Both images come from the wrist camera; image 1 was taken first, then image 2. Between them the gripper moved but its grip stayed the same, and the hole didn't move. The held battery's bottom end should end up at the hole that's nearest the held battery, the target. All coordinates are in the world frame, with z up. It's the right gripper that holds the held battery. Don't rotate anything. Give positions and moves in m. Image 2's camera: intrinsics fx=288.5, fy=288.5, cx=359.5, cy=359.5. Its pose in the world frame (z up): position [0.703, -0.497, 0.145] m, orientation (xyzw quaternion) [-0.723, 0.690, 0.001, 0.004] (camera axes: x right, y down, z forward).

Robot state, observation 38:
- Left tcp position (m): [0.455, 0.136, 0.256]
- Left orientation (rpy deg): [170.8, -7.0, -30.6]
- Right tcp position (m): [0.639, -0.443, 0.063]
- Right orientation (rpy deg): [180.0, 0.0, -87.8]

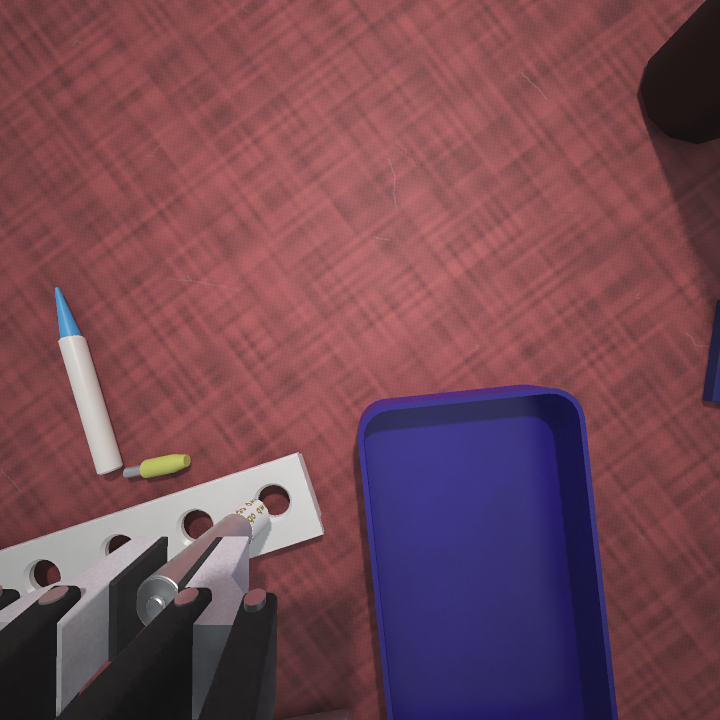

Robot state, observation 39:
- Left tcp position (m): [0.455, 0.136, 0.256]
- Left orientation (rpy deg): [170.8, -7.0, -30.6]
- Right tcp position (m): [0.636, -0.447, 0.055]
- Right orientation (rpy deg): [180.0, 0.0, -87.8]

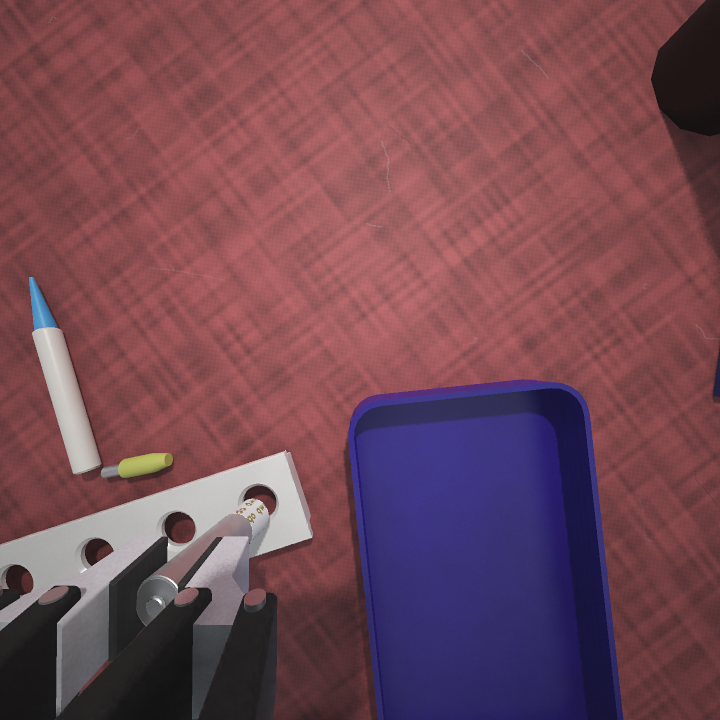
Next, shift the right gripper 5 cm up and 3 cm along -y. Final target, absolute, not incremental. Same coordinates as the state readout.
[0.636, -0.477, 0.105]
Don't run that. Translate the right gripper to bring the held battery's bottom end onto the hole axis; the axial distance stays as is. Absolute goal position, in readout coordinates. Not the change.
[0.638, -0.447, 0.055]
